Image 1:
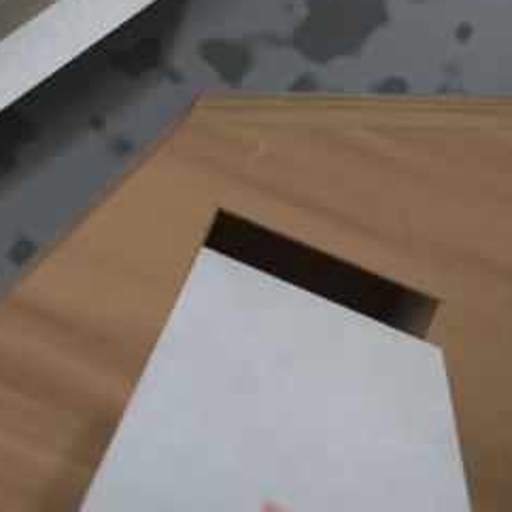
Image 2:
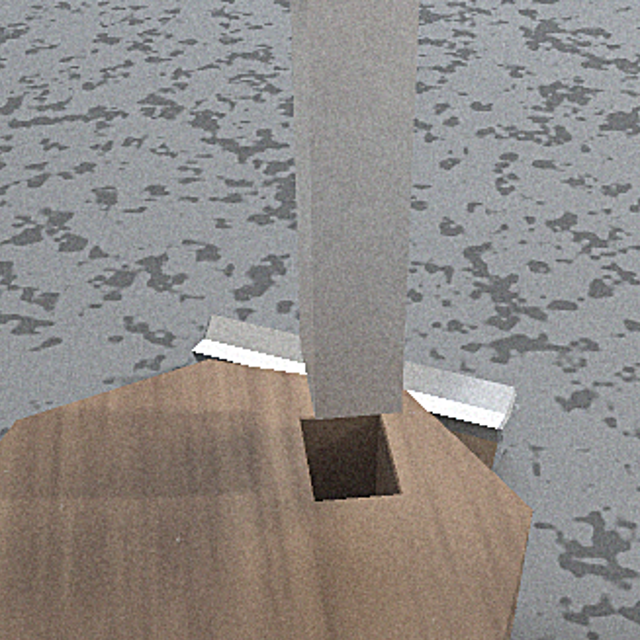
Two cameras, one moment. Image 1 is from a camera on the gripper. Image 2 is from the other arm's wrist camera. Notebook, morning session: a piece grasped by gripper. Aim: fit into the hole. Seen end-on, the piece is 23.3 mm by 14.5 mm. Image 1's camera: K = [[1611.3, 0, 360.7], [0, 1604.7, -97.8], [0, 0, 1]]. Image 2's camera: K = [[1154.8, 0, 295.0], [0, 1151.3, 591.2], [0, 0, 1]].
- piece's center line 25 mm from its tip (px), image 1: (274, 470)
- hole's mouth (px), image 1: (299, 326)
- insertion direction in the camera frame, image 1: [-0.04, -0.01, 1.00]
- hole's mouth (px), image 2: (348, 454)
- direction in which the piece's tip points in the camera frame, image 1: [0.00, 0.00, 1.00]
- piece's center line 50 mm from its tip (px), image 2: (350, 82)
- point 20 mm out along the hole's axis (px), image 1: (299, 389)
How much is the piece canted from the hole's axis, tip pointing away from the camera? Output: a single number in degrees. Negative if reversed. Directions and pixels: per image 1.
0.6
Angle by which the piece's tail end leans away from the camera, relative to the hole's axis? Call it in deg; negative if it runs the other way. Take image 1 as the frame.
-0.6
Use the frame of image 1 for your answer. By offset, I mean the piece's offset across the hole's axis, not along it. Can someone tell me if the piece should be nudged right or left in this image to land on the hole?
It should be nudged right.
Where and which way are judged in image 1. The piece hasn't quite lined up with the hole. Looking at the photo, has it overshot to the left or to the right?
It has overshot to the left.
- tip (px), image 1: (289, 371)
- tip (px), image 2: (348, 377)
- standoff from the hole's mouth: 16.2 mm
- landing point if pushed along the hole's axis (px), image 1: (290, 322)
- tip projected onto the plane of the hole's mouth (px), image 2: (347, 450)
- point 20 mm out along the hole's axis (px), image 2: (349, 362)
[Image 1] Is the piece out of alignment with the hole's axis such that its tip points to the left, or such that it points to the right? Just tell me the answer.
right
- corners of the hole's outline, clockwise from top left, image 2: (299, 418), (378, 411), (400, 493), (314, 500)
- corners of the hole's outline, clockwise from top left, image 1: (218, 210), (440, 303), (379, 443), (157, 350)
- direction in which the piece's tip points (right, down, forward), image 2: [0.03, 0.73, 0.69]
